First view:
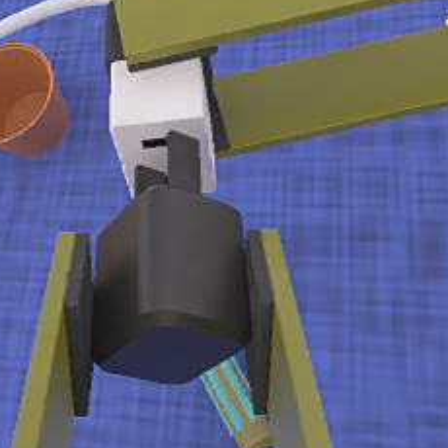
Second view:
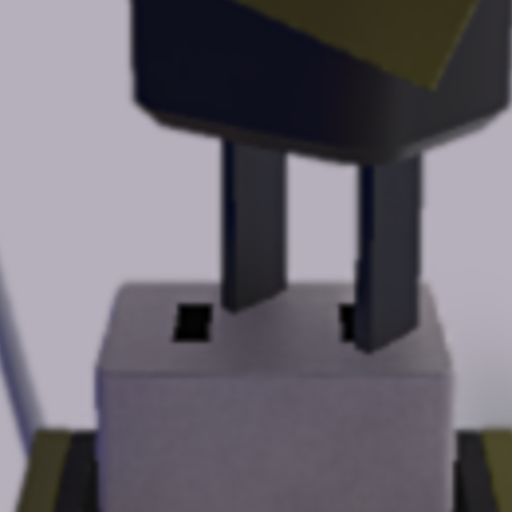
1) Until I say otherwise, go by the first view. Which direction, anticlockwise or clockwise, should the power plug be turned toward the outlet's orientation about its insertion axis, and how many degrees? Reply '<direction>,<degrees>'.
anticlockwise,39

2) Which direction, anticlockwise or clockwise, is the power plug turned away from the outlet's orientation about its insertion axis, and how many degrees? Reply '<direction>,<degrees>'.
clockwise,39

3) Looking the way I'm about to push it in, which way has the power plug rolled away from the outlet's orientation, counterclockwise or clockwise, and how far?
Clockwise, 39°.

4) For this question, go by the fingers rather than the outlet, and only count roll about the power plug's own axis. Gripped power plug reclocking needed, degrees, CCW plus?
+31°

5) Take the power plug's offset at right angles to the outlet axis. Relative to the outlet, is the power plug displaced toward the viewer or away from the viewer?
Toward the viewer
